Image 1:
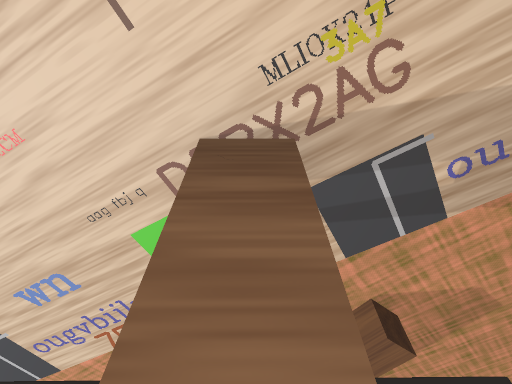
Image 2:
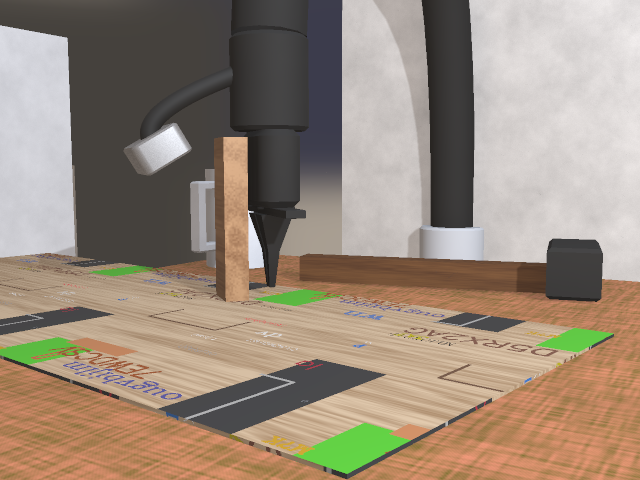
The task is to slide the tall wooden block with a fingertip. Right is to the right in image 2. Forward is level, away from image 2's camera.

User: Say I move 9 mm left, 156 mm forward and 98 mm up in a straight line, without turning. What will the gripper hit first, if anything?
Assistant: Nothing
